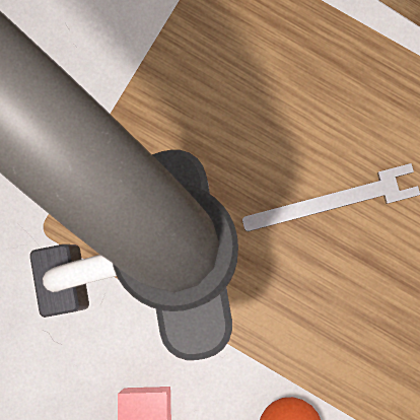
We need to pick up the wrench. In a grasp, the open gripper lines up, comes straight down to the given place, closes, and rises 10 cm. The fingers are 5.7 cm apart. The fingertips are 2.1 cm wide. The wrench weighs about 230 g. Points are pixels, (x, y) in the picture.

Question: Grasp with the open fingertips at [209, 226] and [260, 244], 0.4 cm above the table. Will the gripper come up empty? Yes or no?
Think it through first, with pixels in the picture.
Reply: Way in: clear.
The fingers overlap it by 0.5 cm from their tips.
They only catch its edge, so the first finger pushes it aside.
Answer: Yes
